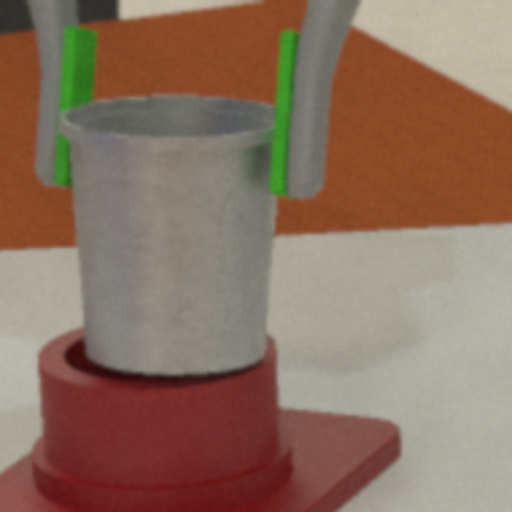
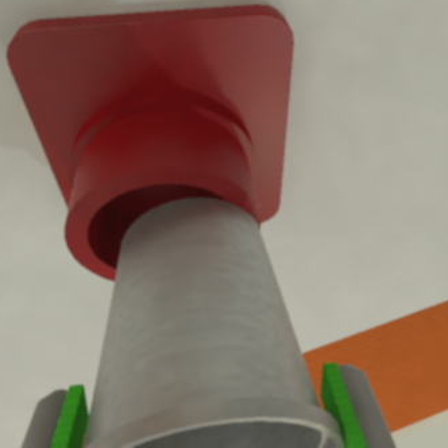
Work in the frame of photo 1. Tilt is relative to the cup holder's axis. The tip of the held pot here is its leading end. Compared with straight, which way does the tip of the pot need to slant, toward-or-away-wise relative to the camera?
Away from the camera

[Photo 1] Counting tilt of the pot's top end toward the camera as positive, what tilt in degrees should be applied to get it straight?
4.2°

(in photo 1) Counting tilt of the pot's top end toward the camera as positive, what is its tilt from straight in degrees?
-4.2°

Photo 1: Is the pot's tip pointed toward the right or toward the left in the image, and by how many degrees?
Toward the left, 2.7°

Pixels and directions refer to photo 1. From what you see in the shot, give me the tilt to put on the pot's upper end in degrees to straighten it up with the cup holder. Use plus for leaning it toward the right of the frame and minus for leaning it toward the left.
-2.7°

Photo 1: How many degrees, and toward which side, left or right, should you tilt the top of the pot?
2.7 degrees, left

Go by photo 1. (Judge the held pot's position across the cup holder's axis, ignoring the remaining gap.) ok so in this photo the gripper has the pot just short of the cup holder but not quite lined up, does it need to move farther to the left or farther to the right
farther to the left

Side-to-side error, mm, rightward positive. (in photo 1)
3.0 mm

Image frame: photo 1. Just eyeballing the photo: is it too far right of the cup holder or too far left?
It's too far right.

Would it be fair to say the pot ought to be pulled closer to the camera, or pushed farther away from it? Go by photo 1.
pushed
